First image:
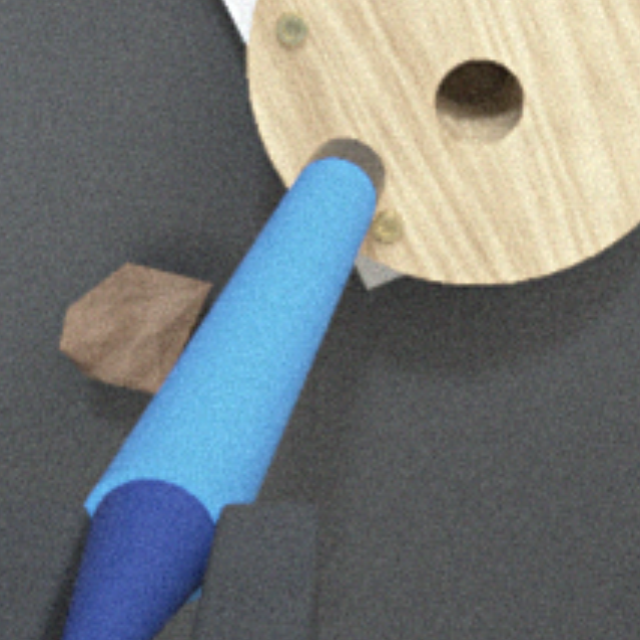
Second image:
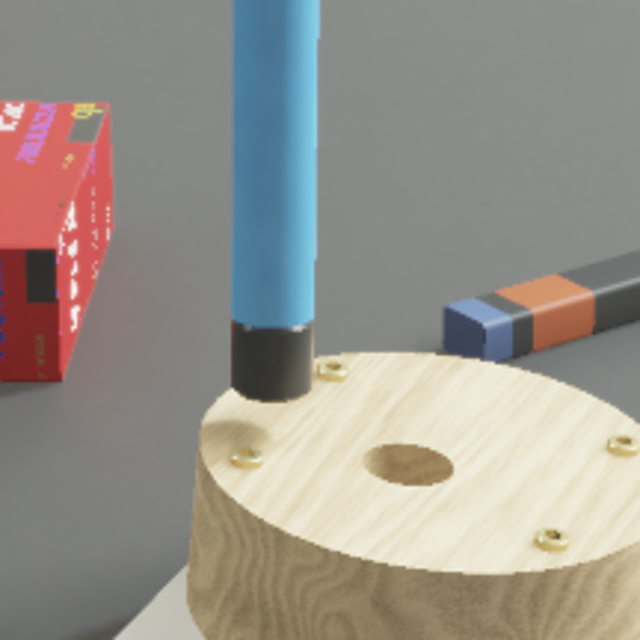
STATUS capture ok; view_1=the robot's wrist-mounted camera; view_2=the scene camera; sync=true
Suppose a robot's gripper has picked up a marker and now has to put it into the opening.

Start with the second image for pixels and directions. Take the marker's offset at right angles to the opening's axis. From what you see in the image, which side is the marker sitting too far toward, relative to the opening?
The left
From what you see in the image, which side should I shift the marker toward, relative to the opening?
The right
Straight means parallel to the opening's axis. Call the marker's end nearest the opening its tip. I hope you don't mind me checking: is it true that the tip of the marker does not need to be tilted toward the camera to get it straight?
Yes
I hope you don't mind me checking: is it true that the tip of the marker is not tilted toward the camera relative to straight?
No
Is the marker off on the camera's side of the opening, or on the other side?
the other side
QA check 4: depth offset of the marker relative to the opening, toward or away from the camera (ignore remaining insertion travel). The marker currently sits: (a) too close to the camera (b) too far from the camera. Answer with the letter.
b
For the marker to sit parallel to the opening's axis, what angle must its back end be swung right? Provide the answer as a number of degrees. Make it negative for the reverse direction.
5
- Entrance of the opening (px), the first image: (479, 102)
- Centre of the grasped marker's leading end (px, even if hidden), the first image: (346, 175)
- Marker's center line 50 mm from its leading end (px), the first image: (293, 275)
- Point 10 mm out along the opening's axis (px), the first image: (483, 116)
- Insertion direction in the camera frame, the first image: [-0.01, -0.28, 0.96]
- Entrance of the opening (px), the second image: (408, 464)
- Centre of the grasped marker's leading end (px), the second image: (272, 391)
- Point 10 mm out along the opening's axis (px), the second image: (414, 415)
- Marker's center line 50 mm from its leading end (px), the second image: (274, 125)
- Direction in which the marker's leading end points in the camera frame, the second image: [0.00, 0.93, 0.37]
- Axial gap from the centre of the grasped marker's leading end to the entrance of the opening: 7.7 mm
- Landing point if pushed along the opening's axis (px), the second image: (268, 428)
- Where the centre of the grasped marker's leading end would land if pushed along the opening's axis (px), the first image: (347, 162)
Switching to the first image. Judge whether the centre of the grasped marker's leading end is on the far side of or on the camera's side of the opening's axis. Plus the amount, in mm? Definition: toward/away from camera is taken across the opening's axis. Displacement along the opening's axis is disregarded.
Far side, 9.1 mm
